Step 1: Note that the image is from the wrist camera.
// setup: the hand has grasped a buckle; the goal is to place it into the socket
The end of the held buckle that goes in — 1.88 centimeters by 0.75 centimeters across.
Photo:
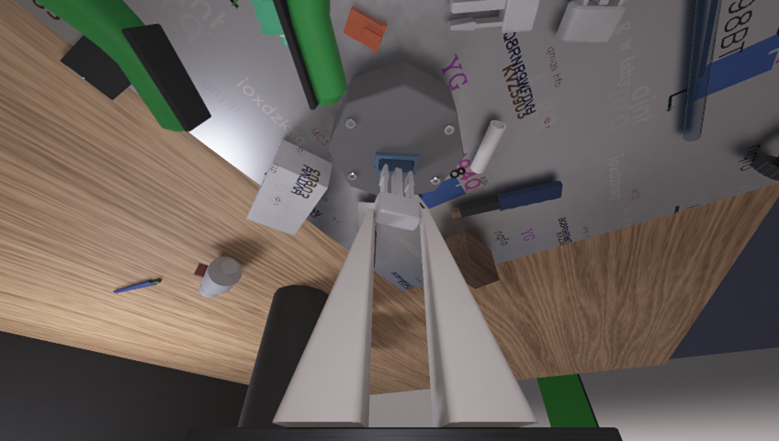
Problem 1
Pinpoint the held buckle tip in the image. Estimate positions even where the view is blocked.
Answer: [396, 172]
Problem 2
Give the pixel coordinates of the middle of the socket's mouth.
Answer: [396, 165]
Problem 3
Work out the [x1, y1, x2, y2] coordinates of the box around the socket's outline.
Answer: [378, 158, 414, 172]
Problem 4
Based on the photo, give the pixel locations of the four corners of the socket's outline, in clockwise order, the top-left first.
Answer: [379, 158], [414, 160], [412, 172], [378, 170]
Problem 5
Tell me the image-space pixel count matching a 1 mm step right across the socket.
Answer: 1.8
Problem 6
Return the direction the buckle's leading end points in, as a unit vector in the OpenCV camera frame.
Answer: [0.00, -0.77, 0.64]
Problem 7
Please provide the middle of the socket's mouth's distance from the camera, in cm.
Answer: 16.7 cm
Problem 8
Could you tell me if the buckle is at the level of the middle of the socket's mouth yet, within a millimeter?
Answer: Yes
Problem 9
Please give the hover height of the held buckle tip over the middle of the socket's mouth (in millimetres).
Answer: 0
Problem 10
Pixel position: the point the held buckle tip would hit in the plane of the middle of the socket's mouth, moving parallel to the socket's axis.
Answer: [396, 171]
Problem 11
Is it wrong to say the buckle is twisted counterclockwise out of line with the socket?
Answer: Yes
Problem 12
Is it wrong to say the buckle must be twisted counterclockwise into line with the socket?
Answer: No
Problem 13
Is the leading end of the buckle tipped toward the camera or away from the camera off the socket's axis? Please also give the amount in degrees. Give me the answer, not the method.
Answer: 0°
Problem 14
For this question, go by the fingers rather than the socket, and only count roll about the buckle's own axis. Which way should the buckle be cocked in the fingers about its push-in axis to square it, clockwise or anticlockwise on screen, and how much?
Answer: anticlockwise, 19°
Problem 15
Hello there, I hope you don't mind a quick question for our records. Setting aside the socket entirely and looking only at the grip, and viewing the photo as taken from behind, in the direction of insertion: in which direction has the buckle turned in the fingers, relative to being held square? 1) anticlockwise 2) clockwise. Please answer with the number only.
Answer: 2
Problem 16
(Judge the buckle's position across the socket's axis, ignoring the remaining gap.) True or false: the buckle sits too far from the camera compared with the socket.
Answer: True
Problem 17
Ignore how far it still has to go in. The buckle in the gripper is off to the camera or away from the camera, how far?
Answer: Away from the camera, 5 mm.
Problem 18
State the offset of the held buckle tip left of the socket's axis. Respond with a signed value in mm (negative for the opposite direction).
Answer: 0
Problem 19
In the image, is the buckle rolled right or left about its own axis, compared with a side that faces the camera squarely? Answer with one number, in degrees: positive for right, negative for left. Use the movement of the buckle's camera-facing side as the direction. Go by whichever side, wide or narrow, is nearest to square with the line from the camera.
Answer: 22
